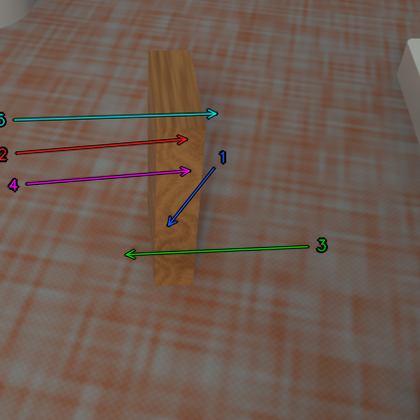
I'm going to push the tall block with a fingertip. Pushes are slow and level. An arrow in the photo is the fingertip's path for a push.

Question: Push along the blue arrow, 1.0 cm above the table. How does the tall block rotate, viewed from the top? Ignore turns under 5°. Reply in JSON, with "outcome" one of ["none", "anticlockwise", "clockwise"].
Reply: {"outcome": "anticlockwise"}
